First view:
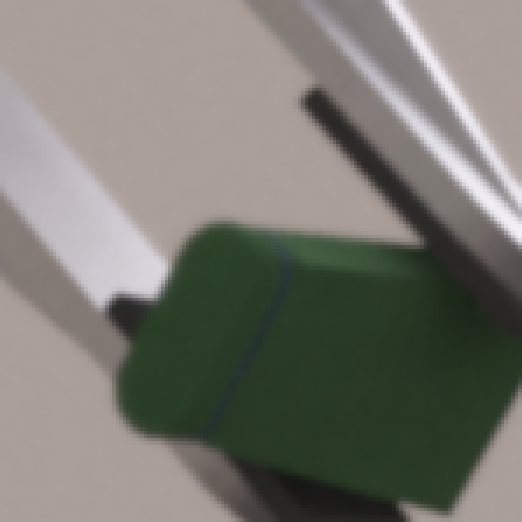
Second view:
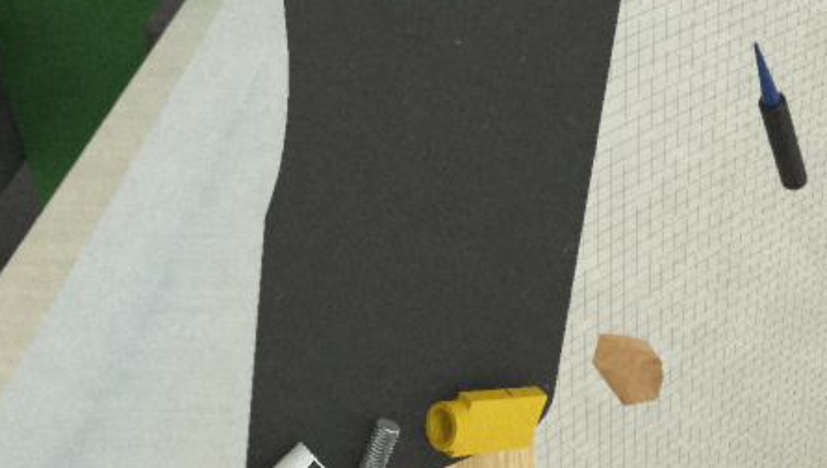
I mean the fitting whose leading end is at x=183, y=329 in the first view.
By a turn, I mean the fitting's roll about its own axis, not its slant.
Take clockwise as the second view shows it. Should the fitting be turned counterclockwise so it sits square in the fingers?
Yes
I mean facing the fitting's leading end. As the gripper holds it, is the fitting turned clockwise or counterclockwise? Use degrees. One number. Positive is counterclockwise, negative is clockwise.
18
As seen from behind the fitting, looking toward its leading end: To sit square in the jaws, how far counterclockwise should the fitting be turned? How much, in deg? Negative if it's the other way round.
18
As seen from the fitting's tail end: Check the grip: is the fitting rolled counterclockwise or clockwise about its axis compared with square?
Clockwise
